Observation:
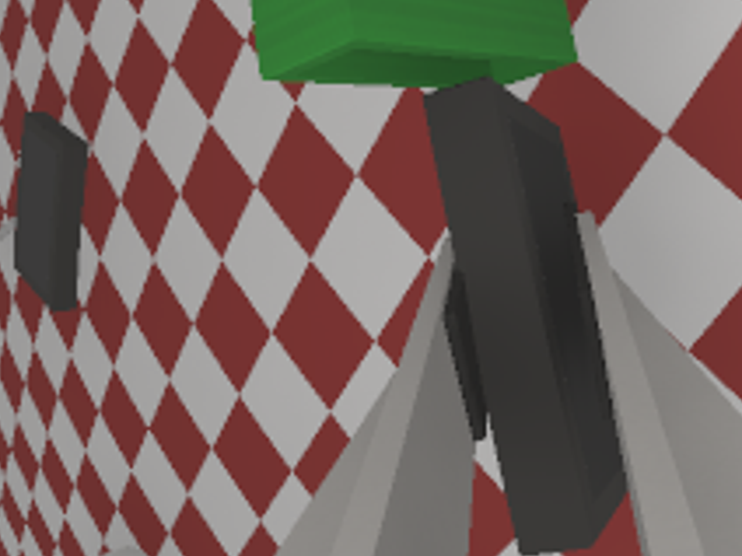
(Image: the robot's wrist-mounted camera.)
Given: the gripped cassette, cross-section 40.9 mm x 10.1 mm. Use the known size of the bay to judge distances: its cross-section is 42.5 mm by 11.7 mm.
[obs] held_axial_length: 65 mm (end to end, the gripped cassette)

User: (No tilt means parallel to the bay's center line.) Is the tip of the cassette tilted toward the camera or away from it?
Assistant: away
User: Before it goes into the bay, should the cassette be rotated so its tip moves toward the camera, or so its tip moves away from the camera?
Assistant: It should be rotated so its tip moves toward the camera.
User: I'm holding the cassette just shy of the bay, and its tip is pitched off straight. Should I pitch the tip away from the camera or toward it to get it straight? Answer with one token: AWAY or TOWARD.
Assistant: TOWARD
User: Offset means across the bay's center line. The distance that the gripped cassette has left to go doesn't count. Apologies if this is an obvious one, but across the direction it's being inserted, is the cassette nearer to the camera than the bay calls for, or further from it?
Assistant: further
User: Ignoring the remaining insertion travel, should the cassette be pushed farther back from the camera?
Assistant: No.
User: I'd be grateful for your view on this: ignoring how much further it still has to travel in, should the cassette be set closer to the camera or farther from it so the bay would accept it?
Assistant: closer
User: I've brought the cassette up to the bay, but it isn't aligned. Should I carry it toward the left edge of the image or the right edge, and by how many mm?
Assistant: The left edge, 7.9 mm
